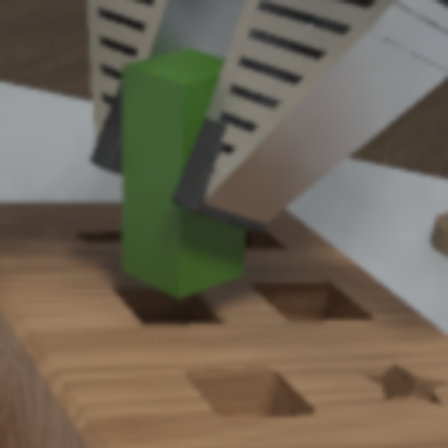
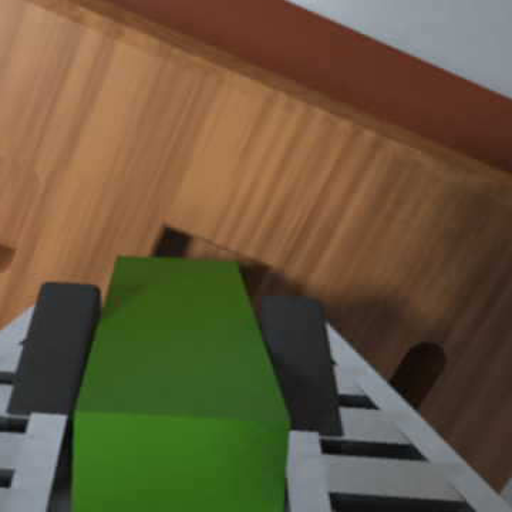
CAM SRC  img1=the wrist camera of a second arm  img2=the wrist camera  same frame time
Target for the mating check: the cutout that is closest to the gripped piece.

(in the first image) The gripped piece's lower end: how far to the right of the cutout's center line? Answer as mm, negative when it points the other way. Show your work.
Tip at [182, 272], cutout at [170, 305]
Gap along the axis ≈ 8.4 mm
Pushed straight in, it lands at [176, 312]
Its miss has a component of 7.3 px right
Scale that way ≈ 5.16 px/mm
Offset = 7.3 / 5.16 = 1.4 mm
Answer: 1.4

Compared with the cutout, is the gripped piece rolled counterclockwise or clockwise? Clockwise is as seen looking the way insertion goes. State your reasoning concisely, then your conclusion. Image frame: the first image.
Across its tip, its midline runs from [149, 283] to [214, 261]
Matched to the cutout, that would run from [142, 278] to [222, 266]
So it's rolled about 20° counterclockwise
Answer: counterclockwise

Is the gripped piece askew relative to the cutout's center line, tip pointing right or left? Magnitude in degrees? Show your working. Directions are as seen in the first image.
Tip at [182, 272]
30 mm back along its center line: [185, 122]
If it were straight, that would be at [205, 120]
The difference has a component of 19.4 px left
At about 5.53 px/mm, that's 19.4 / 5.53 = 3.5 mm
Its back end leans asin(3.5 / 30) = 7° that way, so its tip points right
Answer: right, 7°

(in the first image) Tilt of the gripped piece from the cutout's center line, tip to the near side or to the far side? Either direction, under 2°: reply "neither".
far side

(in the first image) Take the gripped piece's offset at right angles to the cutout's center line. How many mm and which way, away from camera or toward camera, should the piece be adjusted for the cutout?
3.1 mm away from the camera.
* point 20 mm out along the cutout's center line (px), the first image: [184, 209]
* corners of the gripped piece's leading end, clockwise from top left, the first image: [122, 270], [185, 248], [243, 274], [178, 298]
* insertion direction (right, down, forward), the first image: [-0.09, 0.91, 0.40]
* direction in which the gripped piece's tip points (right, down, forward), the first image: [0.03, 0.90, 0.44]
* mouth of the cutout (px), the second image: [195, 295]
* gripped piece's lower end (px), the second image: [173, 314]
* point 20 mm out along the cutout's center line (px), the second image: [195, 372]
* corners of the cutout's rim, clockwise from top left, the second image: [166, 228], [269, 269], [223, 359], [124, 320]
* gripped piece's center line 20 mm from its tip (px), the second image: [174, 384]
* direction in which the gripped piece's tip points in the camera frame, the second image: [0.00, -0.16, 0.99]
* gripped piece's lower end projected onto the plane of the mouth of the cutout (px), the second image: [175, 287]

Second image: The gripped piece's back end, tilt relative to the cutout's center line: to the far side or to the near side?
near side
